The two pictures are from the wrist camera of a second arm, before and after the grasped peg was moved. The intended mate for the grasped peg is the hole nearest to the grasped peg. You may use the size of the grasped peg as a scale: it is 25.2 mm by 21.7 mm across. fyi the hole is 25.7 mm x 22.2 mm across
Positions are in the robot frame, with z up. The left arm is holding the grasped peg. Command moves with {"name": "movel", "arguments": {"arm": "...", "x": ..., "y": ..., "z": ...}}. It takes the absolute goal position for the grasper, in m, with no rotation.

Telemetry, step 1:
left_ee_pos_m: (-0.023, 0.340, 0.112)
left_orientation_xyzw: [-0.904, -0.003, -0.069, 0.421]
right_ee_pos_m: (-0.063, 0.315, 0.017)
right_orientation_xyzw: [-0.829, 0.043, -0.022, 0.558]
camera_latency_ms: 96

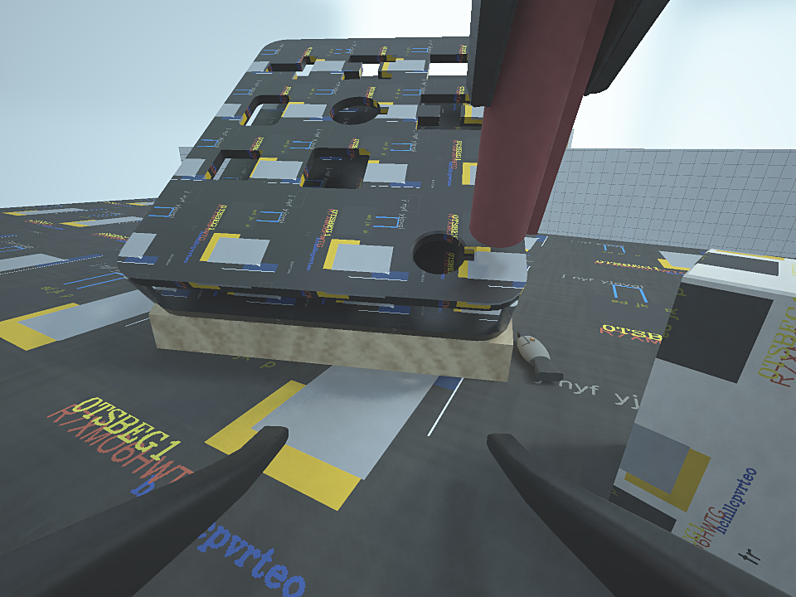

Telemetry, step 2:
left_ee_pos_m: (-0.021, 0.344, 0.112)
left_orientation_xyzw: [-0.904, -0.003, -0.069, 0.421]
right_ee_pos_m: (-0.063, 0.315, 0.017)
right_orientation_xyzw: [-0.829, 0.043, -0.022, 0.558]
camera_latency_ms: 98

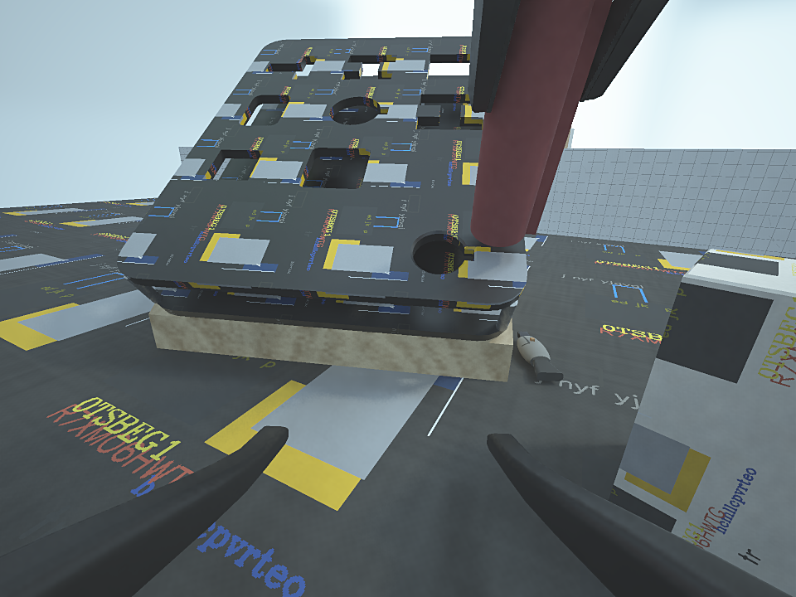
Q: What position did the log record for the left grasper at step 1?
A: (-0.023, 0.340, 0.112)

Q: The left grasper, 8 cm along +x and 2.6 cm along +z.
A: {"name": "movel", "arguments": {"arm": "left", "x": 0.059, "y": 0.344, "z": 0.138}}
